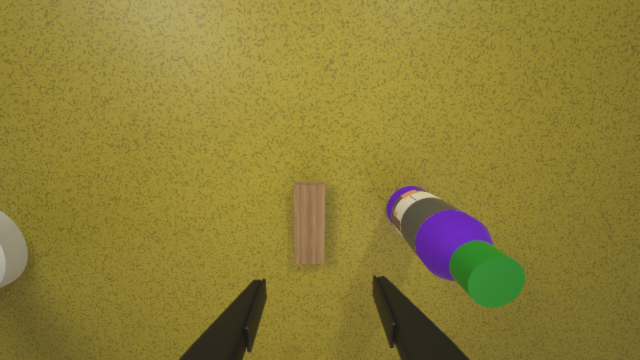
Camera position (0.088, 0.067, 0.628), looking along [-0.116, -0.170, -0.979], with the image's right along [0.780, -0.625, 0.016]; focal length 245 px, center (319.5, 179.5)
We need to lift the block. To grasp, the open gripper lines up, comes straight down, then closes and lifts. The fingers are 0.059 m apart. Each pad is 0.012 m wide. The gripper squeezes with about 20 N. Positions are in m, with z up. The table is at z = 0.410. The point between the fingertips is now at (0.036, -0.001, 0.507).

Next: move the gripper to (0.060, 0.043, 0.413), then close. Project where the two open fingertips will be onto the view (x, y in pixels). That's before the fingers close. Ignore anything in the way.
(275, 171) and (341, 169)

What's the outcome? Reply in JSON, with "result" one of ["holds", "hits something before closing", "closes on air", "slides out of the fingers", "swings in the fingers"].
{"result": "closes on air"}

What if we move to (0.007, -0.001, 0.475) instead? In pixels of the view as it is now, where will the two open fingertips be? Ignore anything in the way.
(244, 282) and (328, 279)

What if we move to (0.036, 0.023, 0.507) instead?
(235, 256) and (345, 253)

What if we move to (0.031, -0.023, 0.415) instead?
(296, 243) and (359, 242)

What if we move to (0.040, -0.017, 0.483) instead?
(294, 277) and (383, 274)

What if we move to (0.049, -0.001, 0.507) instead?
(284, 274) and (391, 271)

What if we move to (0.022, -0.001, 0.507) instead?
(248, 301) and (353, 298)

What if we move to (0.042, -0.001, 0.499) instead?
(278, 272) and (378, 269)
